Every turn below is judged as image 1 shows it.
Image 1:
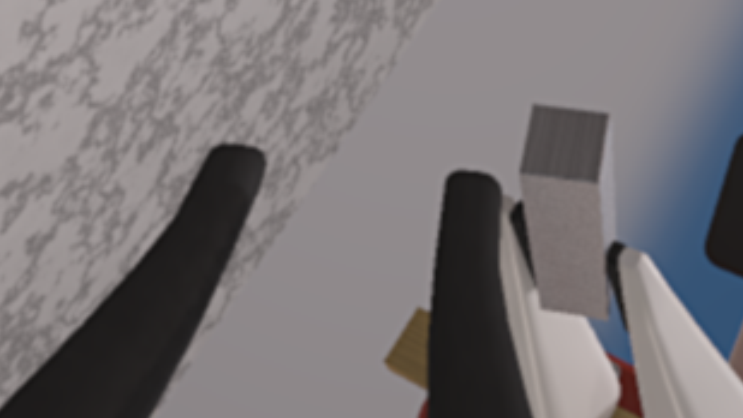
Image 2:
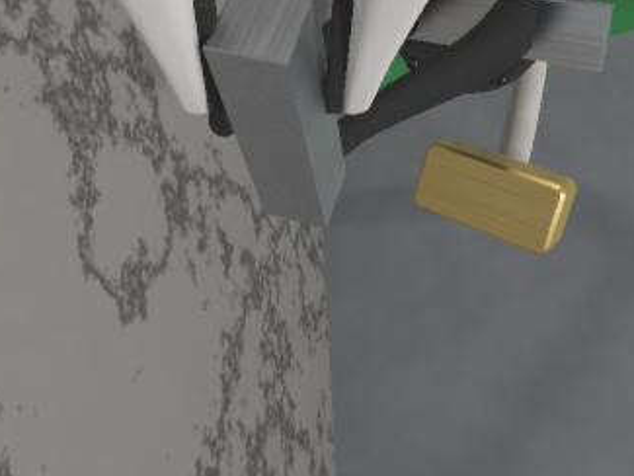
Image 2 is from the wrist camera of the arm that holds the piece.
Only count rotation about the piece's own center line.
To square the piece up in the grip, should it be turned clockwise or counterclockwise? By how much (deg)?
19° clockwise
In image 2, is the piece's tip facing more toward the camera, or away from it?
away
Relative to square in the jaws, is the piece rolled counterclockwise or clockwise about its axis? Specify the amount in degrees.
19° counterclockwise
